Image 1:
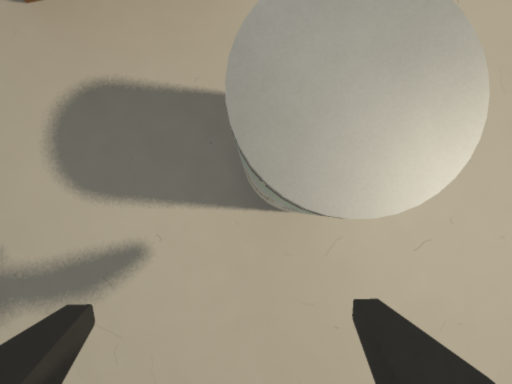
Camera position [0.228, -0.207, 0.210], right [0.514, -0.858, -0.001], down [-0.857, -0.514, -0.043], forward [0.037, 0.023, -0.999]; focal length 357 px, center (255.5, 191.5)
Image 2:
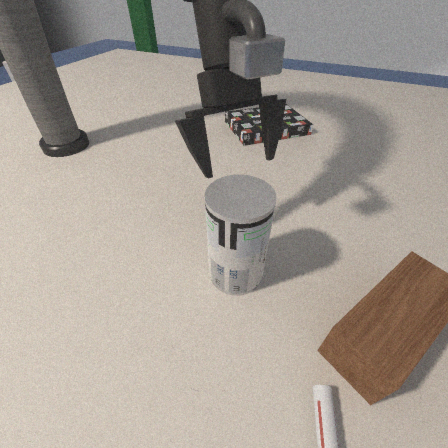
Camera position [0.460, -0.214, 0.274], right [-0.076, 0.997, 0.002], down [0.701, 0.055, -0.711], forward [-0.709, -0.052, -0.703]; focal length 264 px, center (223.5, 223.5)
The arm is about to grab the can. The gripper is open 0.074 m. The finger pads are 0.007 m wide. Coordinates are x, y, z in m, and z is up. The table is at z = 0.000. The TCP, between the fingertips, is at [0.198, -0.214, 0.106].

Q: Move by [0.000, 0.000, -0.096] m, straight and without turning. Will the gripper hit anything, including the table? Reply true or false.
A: true

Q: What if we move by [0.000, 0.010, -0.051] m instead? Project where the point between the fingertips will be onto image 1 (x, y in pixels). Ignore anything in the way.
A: [214, 263]
